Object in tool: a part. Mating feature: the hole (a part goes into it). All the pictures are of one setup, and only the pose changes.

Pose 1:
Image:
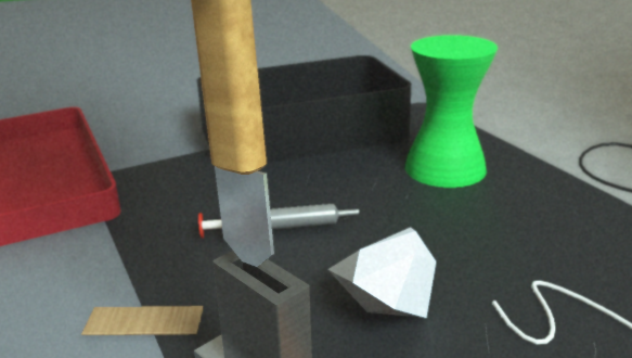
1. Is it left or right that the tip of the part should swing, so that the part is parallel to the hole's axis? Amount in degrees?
Left, 1°

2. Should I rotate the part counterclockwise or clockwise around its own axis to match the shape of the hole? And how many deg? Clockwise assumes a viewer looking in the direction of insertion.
Clockwise, 7°

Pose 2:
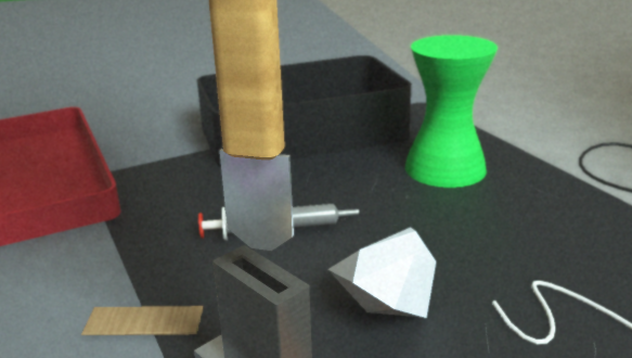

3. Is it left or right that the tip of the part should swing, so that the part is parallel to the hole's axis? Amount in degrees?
0°

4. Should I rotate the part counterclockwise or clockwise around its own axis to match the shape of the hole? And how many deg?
Clockwise, 31°
